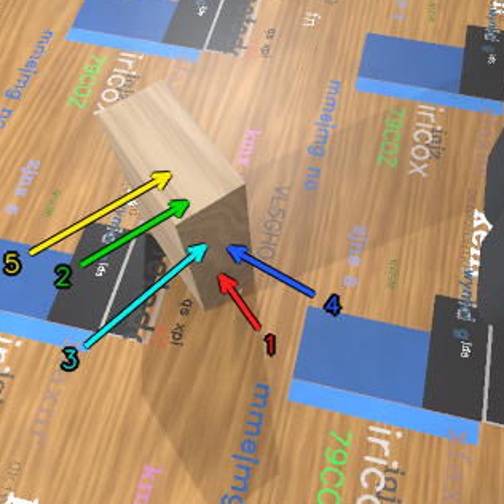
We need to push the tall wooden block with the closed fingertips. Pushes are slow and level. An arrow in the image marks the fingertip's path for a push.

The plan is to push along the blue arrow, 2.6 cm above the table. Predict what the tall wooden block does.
It slides along with almost no turn.
